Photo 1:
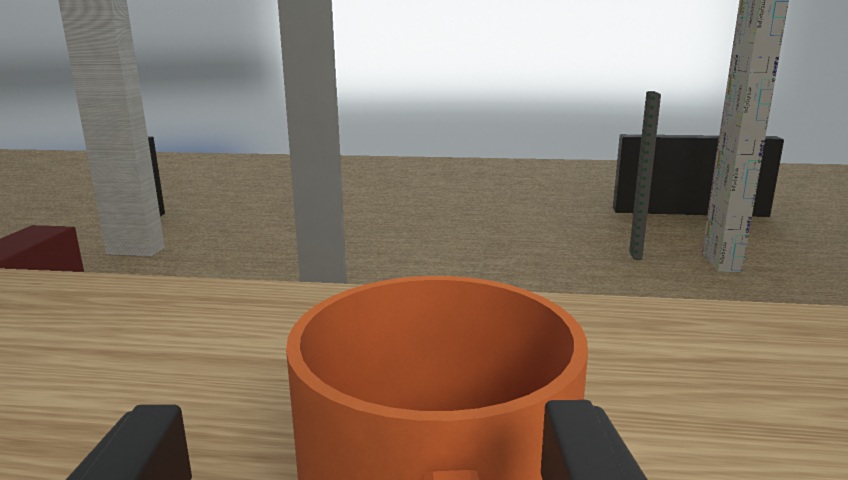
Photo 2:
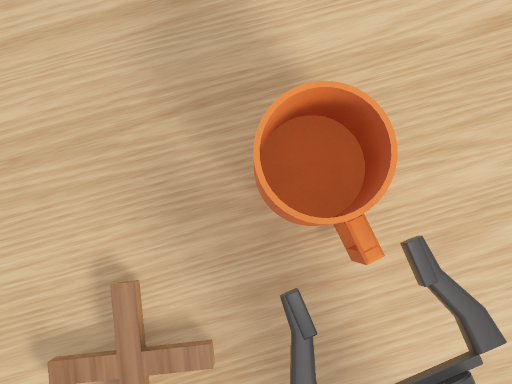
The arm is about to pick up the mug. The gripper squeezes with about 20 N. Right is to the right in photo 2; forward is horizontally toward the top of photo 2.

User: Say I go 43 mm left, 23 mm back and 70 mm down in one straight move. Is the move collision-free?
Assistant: No
